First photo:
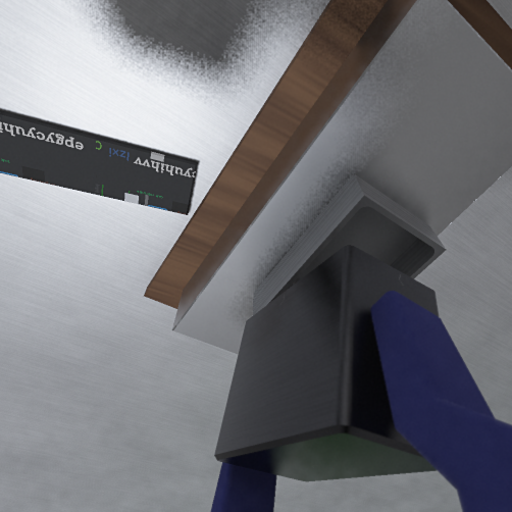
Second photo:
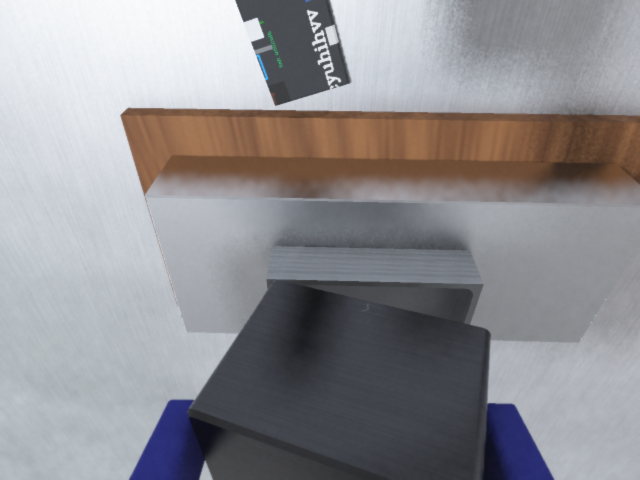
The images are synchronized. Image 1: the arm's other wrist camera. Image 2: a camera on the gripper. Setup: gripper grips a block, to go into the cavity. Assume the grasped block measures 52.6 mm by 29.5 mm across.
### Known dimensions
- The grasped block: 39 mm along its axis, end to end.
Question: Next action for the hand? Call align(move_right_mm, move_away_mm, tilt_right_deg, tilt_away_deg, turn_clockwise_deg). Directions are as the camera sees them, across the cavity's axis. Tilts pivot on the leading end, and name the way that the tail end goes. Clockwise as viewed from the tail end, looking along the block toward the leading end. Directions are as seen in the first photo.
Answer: align(5.9, 5.5, 14, -12, 2)
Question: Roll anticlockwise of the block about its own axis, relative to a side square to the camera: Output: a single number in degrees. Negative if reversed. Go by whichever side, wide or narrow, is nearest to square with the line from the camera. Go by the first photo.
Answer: -35.2
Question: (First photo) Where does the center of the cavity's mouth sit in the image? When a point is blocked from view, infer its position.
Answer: [345, 287]
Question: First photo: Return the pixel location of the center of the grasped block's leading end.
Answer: [329, 306]
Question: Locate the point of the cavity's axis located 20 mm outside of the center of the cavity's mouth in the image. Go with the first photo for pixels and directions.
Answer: [358, 336]
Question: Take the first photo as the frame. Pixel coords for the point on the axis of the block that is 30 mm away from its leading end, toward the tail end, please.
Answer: [322, 419]
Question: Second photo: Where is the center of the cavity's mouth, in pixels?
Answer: [369, 324]
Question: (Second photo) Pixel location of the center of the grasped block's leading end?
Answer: [371, 340]
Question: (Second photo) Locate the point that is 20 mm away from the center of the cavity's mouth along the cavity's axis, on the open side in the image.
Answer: [374, 385]
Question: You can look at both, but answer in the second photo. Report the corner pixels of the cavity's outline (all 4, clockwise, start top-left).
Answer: [273, 283], [475, 288], [452, 359], [279, 354]
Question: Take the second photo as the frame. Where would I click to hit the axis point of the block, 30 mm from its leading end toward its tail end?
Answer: [334, 451]
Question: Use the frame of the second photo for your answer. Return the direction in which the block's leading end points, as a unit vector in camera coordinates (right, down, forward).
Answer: [0.34, -0.57, 0.75]
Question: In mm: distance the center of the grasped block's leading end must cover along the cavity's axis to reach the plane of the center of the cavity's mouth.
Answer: 12 mm
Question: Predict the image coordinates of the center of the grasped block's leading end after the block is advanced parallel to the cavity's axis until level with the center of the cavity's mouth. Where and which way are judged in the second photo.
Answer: [368, 305]
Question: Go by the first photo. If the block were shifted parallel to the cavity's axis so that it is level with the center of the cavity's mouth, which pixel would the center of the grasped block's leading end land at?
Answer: [324, 279]
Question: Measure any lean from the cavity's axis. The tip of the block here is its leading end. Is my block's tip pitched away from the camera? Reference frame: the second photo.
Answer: Yes.
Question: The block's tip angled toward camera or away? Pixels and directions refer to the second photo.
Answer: away
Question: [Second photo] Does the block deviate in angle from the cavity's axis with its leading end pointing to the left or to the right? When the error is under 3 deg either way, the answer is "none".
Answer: right
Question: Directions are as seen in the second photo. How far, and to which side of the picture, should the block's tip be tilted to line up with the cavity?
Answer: 18.0° to the left
